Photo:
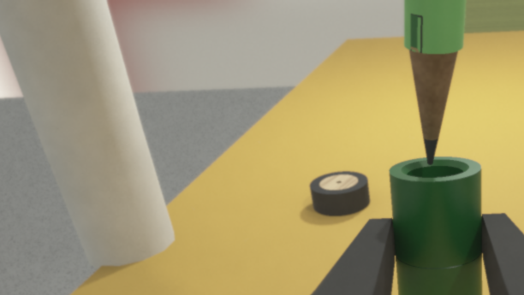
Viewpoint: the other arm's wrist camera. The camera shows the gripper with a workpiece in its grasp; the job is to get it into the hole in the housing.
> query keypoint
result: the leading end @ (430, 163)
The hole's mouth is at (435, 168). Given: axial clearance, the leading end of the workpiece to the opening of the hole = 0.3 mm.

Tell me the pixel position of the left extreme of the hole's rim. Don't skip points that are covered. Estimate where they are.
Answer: (406, 169)

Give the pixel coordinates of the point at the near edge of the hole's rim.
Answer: (435, 176)

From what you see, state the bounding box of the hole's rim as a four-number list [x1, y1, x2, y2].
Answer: [406, 160, 463, 176]

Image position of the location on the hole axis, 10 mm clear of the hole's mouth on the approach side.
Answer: (433, 134)

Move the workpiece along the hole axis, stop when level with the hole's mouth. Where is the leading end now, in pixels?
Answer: (430, 164)

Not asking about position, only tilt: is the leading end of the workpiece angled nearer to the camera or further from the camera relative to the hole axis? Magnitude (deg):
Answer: further, 11.3°

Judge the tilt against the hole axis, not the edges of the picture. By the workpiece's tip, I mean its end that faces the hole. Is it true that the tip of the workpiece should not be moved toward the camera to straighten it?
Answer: No

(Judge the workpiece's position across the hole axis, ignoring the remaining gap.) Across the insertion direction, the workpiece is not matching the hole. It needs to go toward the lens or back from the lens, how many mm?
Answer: Toward the lens, 4.1 mm.

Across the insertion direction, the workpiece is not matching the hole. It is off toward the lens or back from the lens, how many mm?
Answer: Back from the lens, 4.1 mm.

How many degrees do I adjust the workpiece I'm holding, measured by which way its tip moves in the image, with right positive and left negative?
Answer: 3.9°

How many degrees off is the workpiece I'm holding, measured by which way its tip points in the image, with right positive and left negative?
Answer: -3.9°
